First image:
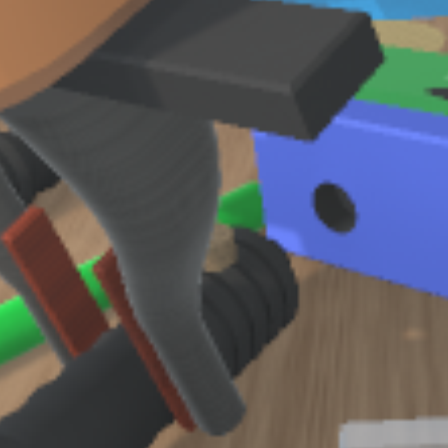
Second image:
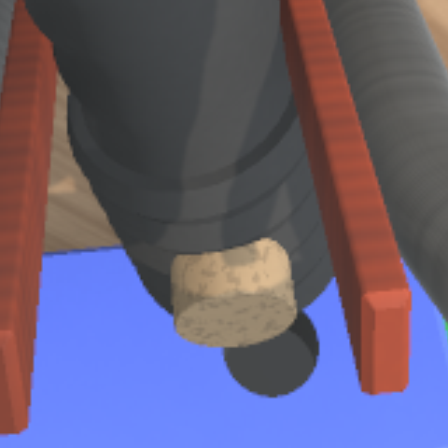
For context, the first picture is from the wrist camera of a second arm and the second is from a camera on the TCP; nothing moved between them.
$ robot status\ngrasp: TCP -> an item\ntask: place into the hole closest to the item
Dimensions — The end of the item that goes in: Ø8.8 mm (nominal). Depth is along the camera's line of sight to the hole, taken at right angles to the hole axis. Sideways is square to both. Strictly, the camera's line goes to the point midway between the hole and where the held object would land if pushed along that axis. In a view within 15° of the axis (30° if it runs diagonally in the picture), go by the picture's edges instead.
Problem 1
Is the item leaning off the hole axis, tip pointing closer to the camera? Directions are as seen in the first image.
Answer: no

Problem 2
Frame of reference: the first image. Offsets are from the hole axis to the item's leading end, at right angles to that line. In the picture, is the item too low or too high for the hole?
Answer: It's too low in the picture.

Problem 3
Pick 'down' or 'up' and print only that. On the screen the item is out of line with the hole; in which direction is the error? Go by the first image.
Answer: down
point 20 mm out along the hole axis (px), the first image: (255, 260)
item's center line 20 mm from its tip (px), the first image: (196, 325)
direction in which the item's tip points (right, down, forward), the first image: [0.49, -0.31, 0.82]
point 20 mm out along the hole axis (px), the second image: (274, 245)
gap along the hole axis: 19 mm
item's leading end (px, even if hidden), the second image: (252, 251)
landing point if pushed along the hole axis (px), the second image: (251, 345)
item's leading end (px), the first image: (268, 260)

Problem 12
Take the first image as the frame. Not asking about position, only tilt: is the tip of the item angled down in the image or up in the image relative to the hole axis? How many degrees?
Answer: 6° up

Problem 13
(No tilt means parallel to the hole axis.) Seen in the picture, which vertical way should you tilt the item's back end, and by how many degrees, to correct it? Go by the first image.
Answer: Up, 6°

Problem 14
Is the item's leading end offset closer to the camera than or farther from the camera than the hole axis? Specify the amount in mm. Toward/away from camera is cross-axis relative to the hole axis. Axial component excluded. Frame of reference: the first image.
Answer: 1 mm closer

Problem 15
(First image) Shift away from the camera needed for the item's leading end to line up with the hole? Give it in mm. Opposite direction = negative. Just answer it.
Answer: 1
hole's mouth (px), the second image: (270, 345)
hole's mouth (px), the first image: (334, 208)
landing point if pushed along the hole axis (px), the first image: (342, 211)
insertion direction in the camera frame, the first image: [0.63, -0.30, 0.72]

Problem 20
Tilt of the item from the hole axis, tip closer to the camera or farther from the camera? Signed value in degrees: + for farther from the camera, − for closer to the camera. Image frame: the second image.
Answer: 2

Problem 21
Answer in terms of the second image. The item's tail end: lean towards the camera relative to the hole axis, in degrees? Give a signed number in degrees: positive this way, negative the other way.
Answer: 2
